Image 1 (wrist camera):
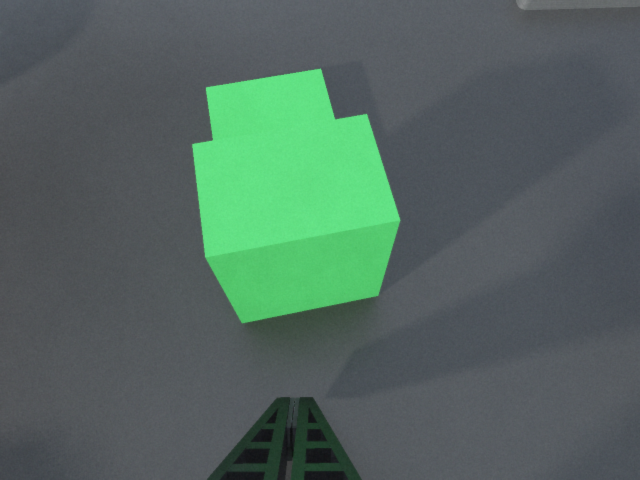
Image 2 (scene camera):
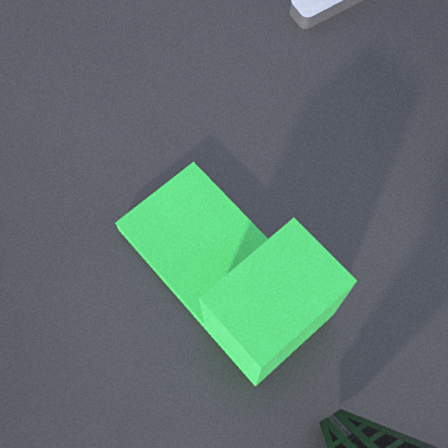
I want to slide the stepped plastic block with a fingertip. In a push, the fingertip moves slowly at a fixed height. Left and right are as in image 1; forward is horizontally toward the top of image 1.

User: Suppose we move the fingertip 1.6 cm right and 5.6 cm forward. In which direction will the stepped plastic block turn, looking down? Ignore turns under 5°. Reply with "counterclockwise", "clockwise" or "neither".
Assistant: counterclockwise

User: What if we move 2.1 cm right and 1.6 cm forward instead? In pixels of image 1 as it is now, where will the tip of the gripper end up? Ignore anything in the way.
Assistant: [356, 363]

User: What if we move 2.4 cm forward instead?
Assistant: [296, 342]

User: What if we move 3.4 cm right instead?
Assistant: [396, 412]
